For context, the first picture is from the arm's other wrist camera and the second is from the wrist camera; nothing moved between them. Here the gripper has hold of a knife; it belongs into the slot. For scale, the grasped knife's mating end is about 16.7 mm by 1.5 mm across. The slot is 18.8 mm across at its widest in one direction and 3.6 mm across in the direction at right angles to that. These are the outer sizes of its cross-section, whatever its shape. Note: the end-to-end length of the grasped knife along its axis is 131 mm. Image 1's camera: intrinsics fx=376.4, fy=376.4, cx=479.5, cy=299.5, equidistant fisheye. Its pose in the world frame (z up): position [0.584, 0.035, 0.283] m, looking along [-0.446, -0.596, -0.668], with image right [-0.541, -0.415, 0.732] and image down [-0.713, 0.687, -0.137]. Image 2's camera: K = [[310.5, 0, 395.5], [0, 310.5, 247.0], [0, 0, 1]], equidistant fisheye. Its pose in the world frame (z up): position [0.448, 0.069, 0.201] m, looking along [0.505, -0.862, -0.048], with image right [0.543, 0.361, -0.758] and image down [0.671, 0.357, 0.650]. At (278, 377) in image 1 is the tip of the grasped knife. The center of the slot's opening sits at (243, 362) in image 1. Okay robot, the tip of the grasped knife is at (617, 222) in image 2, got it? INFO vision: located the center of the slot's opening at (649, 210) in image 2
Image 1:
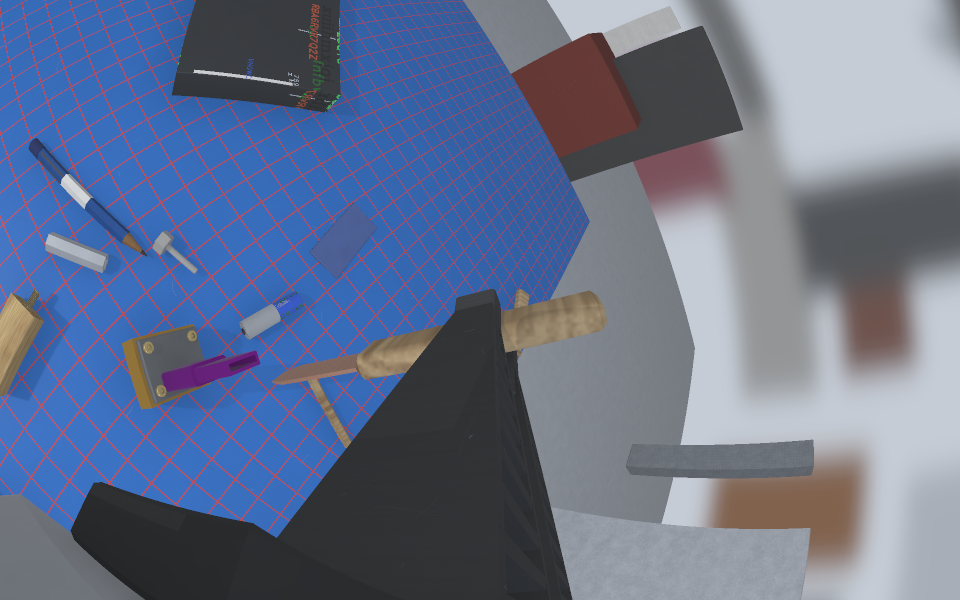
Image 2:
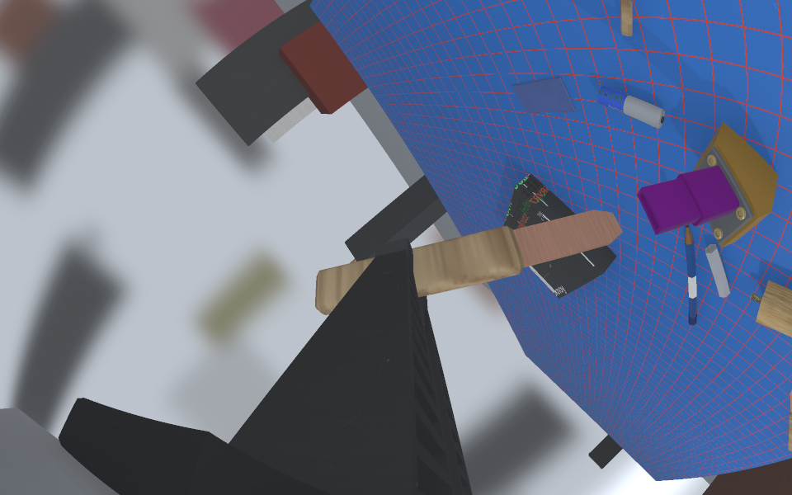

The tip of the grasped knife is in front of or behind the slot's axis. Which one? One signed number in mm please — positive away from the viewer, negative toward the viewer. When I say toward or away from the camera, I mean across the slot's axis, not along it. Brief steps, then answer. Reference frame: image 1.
Image 1: tip at (278, 377), slot at (243, 362)
Image 2: tip at (617, 222), slot at (649, 210)
Let g be the gap along the axis, d the offset away from image 1's camera, and s the offset downward in image 1
s ≈ 9.4 mm
In image 1 it looks 14.0 mm out along the axis: 0.66 g + 0.75 d - 0.03 s = 14.0
In image 2 it looks 1.1 mm across the axis (down is positive): -0.97 d - 0.24 s = 1.1
Solving: g = 25.6 mm, d = -3.5 mm
Final answer: -3.5
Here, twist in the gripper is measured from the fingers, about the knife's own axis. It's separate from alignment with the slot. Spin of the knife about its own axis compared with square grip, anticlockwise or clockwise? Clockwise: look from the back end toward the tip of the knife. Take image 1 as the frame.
Clockwise
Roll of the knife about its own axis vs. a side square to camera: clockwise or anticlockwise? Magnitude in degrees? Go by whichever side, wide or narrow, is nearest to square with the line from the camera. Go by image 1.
18° anticlockwise
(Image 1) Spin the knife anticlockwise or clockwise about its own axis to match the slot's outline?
Clockwise
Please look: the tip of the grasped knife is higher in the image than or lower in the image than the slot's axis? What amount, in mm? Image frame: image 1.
9.4 mm lower
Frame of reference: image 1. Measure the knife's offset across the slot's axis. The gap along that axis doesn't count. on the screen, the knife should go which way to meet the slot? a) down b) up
b
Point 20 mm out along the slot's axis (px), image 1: (270, 356)
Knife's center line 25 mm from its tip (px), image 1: (322, 368)
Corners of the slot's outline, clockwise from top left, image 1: (228, 364), (255, 354), (257, 361), (231, 371)
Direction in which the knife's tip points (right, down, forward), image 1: [-0.95, 0.23, 0.20]
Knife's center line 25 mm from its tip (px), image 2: (566, 236)
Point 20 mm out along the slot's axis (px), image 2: (616, 219)
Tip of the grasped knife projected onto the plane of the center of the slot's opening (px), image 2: (661, 210)
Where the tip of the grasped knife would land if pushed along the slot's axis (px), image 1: (242, 383)
